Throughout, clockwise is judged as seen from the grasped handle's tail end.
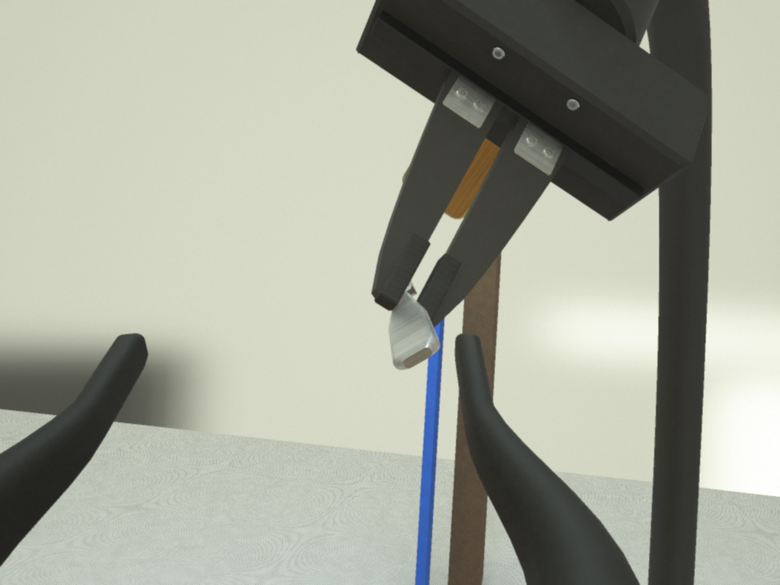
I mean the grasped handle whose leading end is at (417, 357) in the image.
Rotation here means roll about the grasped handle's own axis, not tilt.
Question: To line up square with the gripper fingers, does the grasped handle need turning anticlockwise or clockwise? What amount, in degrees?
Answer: 27° clockwise
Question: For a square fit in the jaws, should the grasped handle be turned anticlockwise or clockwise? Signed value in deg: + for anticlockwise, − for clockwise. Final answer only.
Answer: -27
